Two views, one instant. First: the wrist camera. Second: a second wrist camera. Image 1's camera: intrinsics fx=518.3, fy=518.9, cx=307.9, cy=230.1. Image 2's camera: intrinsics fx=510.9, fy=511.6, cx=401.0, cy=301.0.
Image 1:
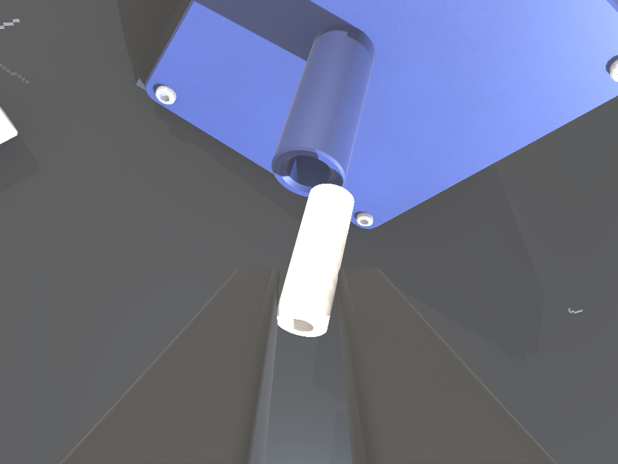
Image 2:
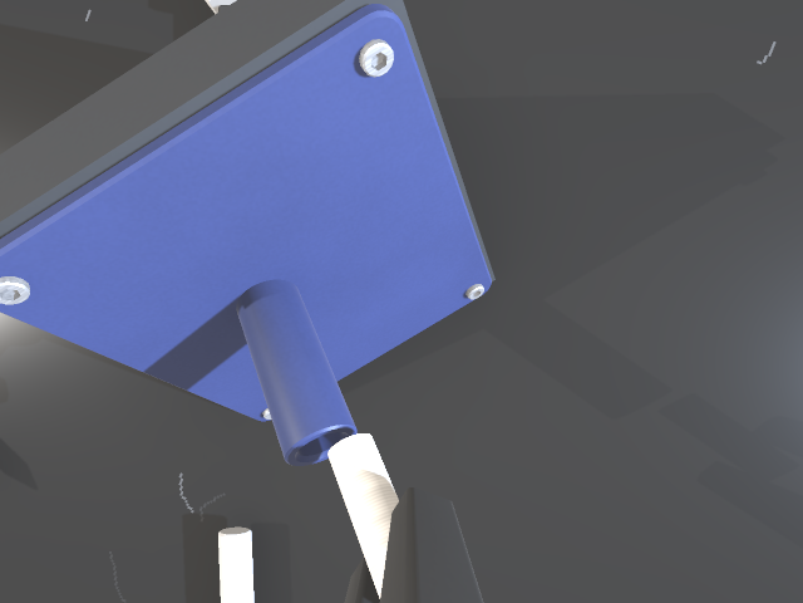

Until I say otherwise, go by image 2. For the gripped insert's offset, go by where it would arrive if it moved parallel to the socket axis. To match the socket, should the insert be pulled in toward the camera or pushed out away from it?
Pushed out
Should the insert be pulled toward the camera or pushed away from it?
pushed
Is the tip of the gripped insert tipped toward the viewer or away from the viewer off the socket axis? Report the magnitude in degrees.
1° away
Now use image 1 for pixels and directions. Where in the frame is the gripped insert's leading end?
[331, 198]
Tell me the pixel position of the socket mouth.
[307, 175]
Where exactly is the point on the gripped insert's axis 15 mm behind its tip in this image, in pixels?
[312, 274]
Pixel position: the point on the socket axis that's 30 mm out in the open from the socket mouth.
[259, 338]
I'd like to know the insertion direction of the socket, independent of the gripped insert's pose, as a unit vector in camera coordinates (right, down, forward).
[0.22, -0.81, 0.54]
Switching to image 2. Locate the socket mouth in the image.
[322, 447]
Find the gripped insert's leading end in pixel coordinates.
[350, 445]
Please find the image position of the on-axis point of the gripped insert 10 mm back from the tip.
[372, 504]
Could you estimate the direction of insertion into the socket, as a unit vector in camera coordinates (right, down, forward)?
[-0.41, -0.74, 0.53]
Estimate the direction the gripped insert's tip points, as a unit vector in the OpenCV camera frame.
[-0.40, -0.74, 0.54]
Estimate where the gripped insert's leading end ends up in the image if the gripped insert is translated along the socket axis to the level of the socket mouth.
[344, 431]
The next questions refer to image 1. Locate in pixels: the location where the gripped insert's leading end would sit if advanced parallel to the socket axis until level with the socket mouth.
[334, 186]
